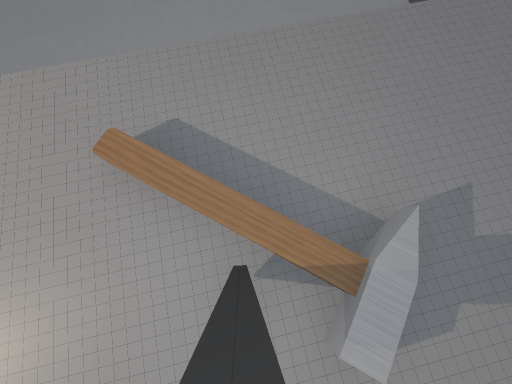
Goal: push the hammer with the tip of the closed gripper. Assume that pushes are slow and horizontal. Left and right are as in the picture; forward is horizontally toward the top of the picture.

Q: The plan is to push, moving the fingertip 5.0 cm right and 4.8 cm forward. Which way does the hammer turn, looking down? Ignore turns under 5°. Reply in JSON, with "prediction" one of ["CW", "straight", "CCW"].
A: {"prediction": "CW"}

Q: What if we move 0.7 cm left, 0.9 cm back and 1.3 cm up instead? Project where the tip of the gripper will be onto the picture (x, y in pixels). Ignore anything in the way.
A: (227, 290)
